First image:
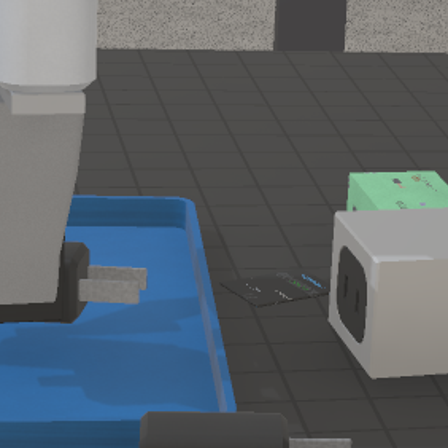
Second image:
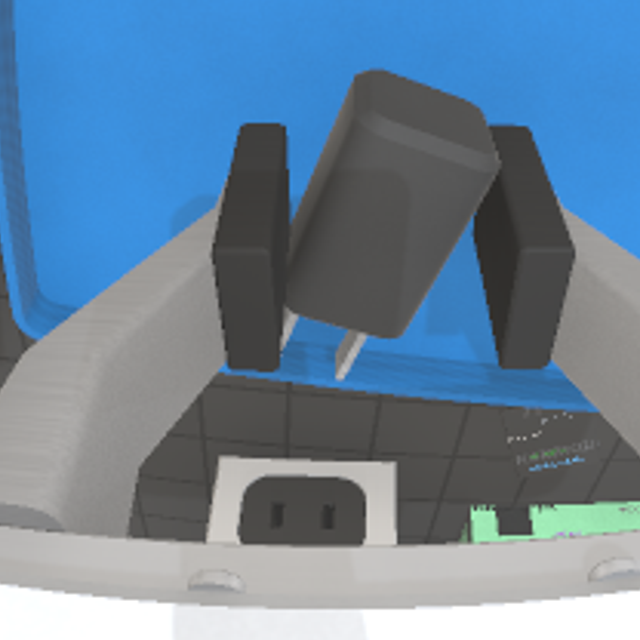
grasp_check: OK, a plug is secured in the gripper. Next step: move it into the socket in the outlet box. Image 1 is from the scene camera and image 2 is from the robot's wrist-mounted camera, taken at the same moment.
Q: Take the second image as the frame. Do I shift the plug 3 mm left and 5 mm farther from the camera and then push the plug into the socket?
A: Not yet. Swing the plug's rear end 21.0° left, pivoting on its tip. Then make that move, and slide it straight in.

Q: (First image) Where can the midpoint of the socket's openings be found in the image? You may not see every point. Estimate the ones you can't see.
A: (351, 294)

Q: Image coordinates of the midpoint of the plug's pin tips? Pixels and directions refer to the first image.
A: (142, 285)

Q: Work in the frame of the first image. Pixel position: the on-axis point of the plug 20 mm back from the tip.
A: (74, 282)

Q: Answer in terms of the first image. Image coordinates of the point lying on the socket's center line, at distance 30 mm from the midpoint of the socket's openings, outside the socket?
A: (254, 299)

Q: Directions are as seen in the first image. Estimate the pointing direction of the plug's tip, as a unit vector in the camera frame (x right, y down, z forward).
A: [1.00, 0.05, 0.04]

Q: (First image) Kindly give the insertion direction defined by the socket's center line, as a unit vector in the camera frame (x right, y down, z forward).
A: [0.92, -0.03, 0.39]

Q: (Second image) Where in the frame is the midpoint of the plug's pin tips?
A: (305, 360)

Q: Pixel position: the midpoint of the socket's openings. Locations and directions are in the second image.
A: (302, 515)

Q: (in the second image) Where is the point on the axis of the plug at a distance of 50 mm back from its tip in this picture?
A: (416, 139)

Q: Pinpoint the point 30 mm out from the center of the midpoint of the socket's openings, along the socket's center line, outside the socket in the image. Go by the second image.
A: (296, 444)

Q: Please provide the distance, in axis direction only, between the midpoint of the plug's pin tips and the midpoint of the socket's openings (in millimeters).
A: 63 mm

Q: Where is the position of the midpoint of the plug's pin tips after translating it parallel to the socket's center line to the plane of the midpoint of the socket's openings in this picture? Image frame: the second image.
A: (316, 531)

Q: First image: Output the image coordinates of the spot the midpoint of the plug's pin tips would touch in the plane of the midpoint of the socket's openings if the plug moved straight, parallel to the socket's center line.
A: (348, 275)
